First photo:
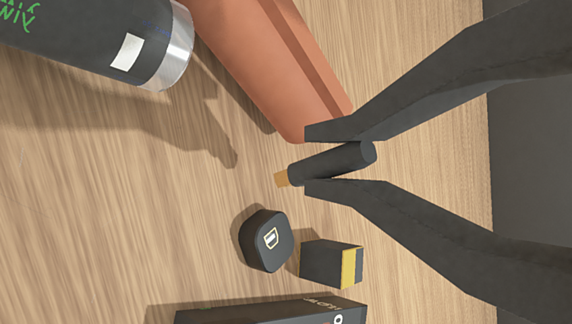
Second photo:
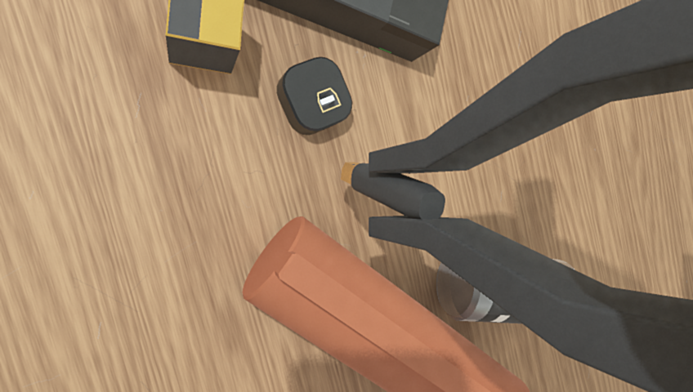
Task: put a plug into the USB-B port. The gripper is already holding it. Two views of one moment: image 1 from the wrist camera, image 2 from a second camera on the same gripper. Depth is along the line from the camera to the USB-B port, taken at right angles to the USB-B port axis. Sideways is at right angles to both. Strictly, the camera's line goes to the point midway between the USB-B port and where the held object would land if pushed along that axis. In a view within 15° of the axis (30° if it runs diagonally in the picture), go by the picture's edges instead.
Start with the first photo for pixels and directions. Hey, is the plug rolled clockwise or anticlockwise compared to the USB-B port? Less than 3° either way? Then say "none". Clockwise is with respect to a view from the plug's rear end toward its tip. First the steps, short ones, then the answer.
Across its tip, its midline runs from [279, 173] to [281, 187]
Matched to the USB-B port, that would run from [277, 174] to [284, 187]
So it's rolled about 25° clockwise
Final answer: Clockwise
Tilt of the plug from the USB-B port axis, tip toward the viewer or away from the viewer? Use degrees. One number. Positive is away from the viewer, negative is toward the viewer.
11
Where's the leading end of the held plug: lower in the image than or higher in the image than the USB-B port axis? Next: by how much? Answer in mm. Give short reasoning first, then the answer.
Tip at [280, 180], USB-B port at [271, 238]
Gap along the axis ≈ 11.0 mm
Pushed straight in, it lands at [264, 179]
Its miss has a component of 57.8 px toward the top of the picture
Scale that way ≈ 1.95 px/mm
Offset = 57.8 / 1.95 = 29.6 mm
Final answer: 29.6 mm higher
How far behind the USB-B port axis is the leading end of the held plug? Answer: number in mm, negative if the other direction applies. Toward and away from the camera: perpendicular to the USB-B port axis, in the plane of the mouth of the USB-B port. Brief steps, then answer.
The first photo: tip at [280, 180], USB-B port at [271, 238]
The second photo: tip at [349, 170], USB-B port at [328, 99]
Let g be the gap along the axis, d the offset away from the first photo's camera, and s the offset downward in the first photo
s ≈ -29.7 mm
In the first photo it looks -1.7 mm out along the axis: 0.75 g + 0.66 d + 0.07 s = -1.7
In the second photo it looks -8.8 mm out along the axis: 0.38 g - 0.62 d + 0.69 s = -8.8
Solving: g = 11.1 mm, d = -12.1 mm
Final answer: -12.1
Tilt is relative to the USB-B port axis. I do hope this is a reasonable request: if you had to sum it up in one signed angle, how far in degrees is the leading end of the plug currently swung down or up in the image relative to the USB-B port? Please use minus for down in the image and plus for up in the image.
-13°
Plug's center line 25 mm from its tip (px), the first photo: [316, 168]
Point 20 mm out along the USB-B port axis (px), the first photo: [301, 245]
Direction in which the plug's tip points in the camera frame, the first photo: [-0.64, 0.25, 0.72]
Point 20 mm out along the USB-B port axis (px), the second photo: [344, 88]
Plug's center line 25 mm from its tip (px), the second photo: [382, 184]
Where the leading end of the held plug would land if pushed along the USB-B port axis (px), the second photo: [340, 172]
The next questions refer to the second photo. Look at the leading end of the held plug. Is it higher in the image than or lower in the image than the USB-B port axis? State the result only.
Lower
